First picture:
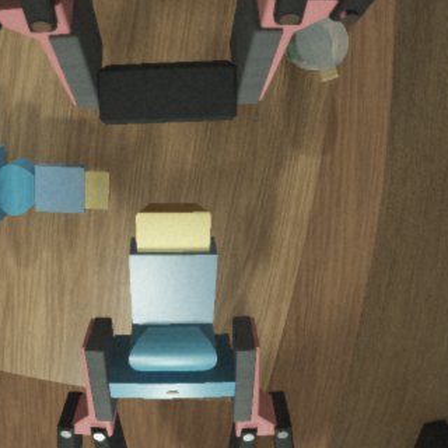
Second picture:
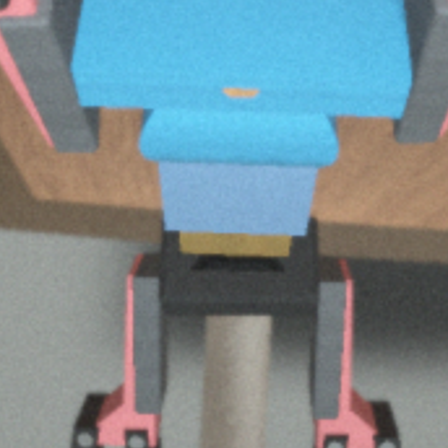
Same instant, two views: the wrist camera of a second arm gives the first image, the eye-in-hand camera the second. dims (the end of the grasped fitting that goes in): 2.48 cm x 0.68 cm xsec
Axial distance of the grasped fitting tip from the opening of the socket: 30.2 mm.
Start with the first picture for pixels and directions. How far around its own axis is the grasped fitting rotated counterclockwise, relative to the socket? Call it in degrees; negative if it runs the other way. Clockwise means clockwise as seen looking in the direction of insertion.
-1

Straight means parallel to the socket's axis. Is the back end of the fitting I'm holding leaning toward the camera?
No.

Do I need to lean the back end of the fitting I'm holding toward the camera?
Yes.

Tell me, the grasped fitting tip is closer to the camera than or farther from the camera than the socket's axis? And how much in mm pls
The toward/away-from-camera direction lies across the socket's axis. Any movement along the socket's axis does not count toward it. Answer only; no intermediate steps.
Closer, 5.9 mm

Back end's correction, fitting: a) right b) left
a

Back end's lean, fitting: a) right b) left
b
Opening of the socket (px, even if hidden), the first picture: (170, 116)
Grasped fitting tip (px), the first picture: (173, 207)
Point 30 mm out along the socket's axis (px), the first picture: (173, 200)
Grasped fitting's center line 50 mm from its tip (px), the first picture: (172, 317)
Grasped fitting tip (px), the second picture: (235, 242)
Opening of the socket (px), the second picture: (237, 257)
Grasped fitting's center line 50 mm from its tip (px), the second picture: (239, 123)
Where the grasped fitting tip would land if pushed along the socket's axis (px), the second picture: (237, 278)
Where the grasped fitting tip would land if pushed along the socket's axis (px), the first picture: (169, 119)
